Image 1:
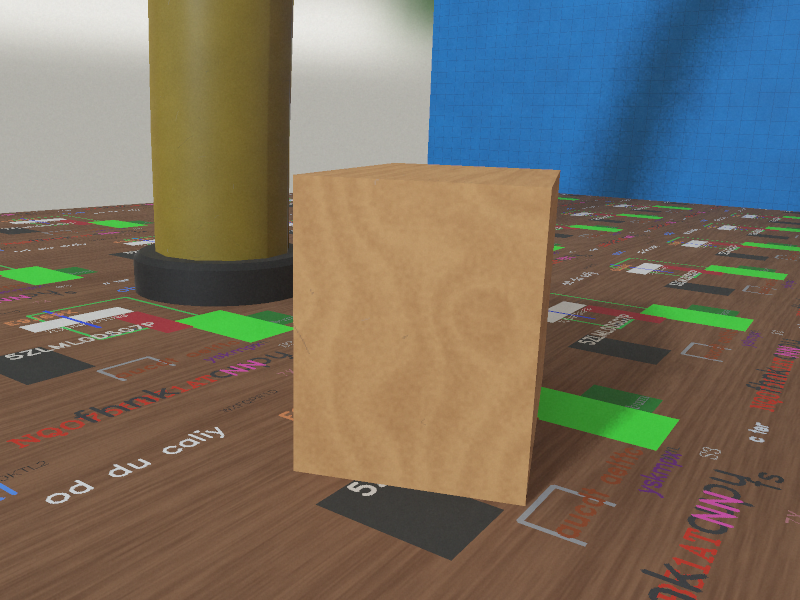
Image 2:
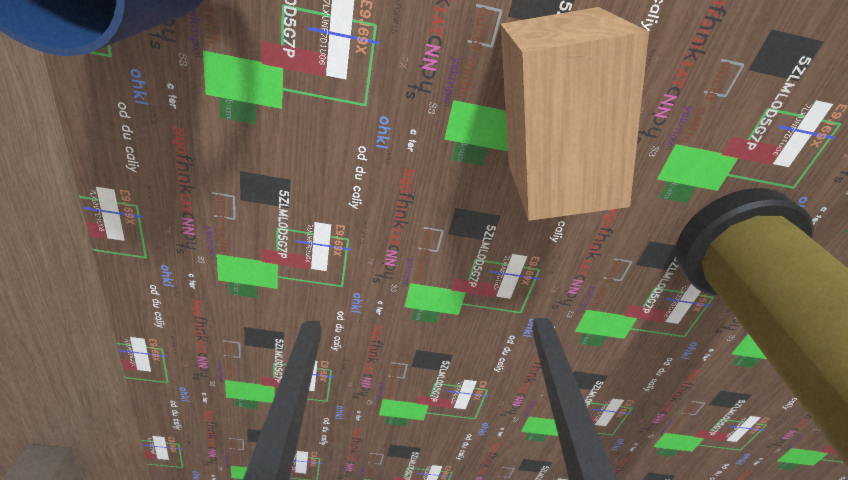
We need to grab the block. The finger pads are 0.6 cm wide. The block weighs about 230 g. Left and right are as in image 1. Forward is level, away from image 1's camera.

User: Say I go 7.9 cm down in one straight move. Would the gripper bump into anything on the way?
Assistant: No.
